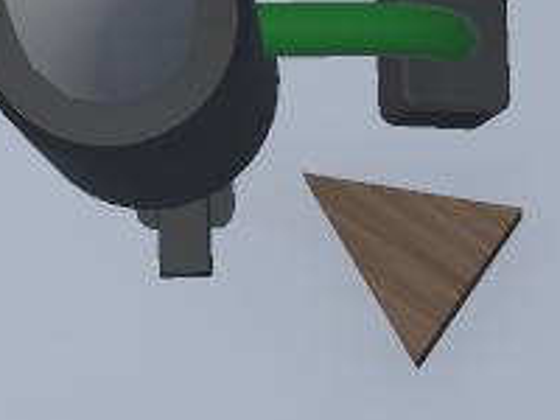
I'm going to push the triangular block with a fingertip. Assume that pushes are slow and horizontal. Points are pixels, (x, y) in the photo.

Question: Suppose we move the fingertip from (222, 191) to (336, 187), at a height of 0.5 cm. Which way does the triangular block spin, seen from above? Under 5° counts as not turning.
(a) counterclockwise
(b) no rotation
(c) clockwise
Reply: c
